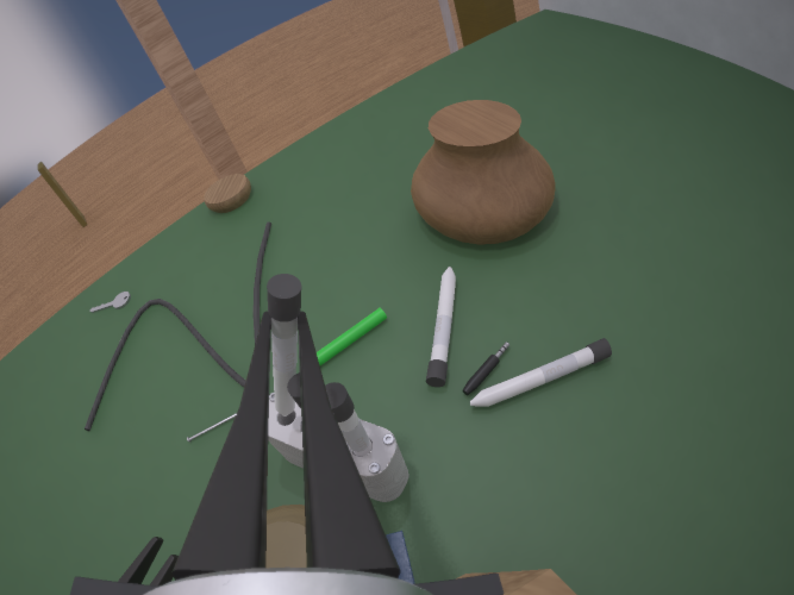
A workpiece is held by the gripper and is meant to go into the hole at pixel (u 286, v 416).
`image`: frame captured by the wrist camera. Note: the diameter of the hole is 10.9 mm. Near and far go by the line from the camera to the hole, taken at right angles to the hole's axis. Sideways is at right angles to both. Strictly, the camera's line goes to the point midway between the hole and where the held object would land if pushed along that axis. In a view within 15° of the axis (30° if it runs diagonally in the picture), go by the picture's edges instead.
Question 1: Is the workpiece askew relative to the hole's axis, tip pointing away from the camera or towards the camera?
Away

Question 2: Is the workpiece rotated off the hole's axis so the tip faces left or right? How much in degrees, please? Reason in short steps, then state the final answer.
Tip at (285, 414)
50 mm back along its center line: (284, 359)
If it were straight, that would be at (244, 362)
The difference has a component of 33.6 px right
At about 2.31 px/mm, that's 33.6 / 2.31 = 14.5 mm
Its tail end leans asin(14.5 / 50) = 17° that way, so its tip points left
So: Left, 17°

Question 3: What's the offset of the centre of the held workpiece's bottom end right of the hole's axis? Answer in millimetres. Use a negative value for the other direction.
0.3

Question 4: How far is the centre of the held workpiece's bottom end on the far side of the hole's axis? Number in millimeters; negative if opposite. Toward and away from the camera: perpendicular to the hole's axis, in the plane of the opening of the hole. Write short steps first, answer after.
Tip at (285, 414), hole at (286, 416)
Gap along the axis ≈ 12.4 mm
Pushed straight in, it lands at (293, 424)
Its miss has a component of 10.9 px towards the camera
Scale that way ≈ 1.52 px/mm
Offset = 10.9 / 1.52 = 7.2 mm
So: -7.2
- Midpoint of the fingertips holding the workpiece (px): (284, 315)
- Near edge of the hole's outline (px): (291, 422)
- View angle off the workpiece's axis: 28°
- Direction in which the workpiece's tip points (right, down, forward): [0.00, 0.63, 0.78]
